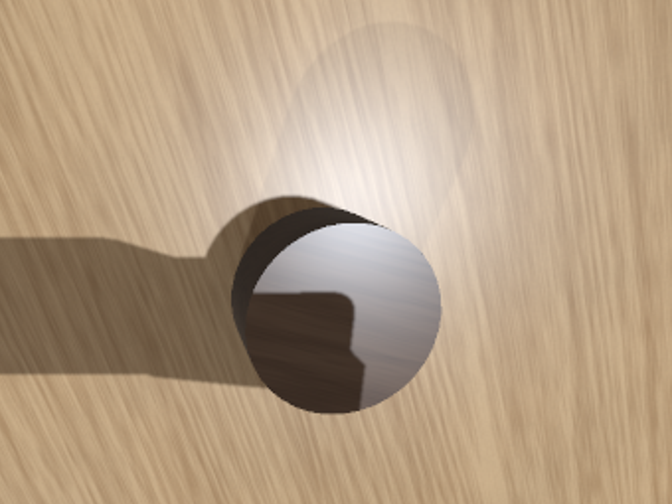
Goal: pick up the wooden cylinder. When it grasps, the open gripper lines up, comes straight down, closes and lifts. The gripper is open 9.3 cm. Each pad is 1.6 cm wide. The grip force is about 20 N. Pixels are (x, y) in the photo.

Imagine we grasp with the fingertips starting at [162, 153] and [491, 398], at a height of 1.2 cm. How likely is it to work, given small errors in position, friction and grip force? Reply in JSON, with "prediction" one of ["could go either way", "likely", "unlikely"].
{"prediction": "likely"}
